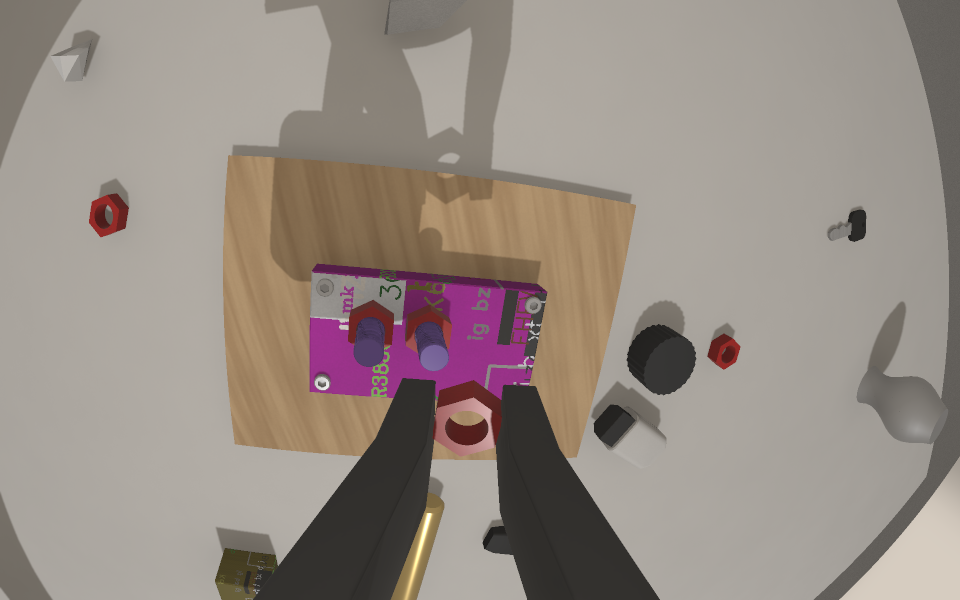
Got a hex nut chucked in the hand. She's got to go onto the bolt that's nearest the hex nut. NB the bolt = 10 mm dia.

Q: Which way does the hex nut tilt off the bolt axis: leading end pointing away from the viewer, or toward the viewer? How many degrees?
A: toward, 1 degree
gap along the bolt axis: 32 mm
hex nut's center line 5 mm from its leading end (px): [467, 420]

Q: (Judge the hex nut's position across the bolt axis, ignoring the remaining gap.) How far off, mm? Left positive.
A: -5 mm
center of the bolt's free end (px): [434, 358]
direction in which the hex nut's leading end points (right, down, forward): [-0.01, -0.35, 0.94]
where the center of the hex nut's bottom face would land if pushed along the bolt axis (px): [451, 359]
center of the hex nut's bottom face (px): [467, 409]
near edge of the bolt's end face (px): [430, 344]
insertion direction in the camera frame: [-0.19, -0.29, 0.94]
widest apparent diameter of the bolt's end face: 30 px
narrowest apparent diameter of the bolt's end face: 27 px

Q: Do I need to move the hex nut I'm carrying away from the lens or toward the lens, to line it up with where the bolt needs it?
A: I need to move it toward the lens.

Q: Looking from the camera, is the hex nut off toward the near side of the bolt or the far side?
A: Far side

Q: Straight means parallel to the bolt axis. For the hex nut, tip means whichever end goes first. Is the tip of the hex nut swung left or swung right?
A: It's swung right.
